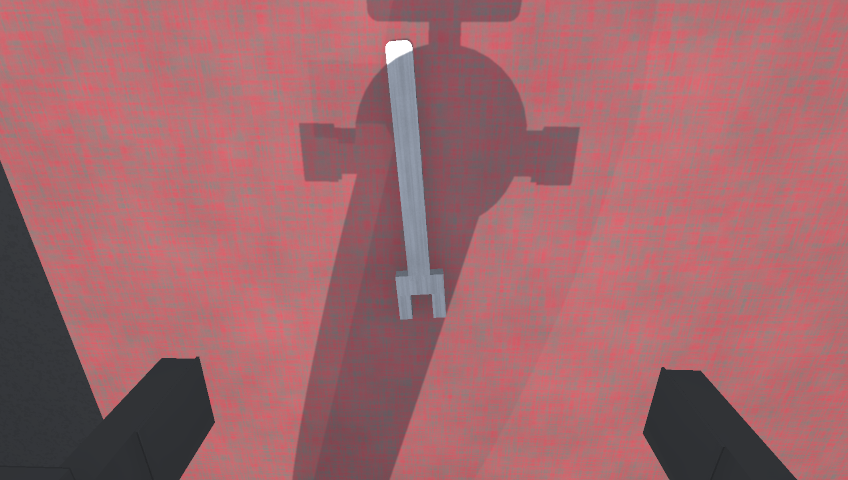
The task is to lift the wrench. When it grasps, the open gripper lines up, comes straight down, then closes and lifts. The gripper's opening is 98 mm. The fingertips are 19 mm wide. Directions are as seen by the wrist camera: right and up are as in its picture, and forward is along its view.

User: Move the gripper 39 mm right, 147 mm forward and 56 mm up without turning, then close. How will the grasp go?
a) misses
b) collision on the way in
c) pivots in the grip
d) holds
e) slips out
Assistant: b

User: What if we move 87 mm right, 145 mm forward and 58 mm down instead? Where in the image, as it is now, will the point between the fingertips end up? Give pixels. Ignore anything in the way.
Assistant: (577, 401)

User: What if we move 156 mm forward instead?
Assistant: (425, 297)

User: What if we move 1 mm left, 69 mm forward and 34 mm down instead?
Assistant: (423, 418)

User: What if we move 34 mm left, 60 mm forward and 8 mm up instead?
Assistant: (333, 312)

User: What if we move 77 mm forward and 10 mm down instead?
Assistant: (426, 350)

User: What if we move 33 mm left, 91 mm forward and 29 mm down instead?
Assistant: (350, 382)
